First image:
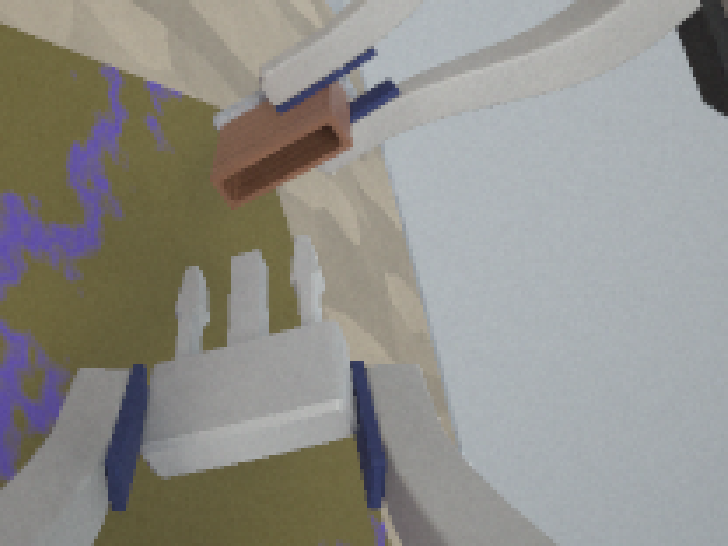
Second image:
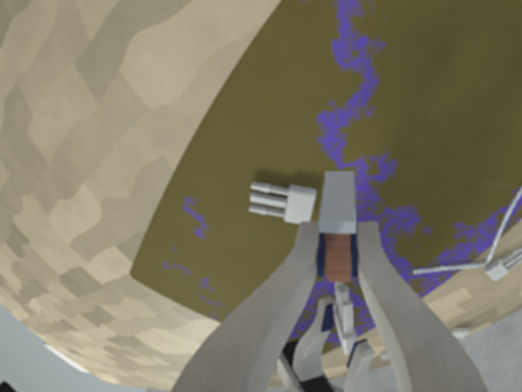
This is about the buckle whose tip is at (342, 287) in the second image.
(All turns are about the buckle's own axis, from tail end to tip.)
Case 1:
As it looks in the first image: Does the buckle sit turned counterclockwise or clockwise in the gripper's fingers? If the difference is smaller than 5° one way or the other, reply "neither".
Counterclockwise

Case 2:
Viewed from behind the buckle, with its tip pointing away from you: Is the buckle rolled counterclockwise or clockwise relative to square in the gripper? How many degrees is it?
Counterclockwise, 18°

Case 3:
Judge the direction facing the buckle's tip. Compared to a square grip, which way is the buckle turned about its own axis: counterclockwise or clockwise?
Clockwise

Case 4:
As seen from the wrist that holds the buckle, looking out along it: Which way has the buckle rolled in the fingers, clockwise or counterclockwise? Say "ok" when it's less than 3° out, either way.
Counterclockwise
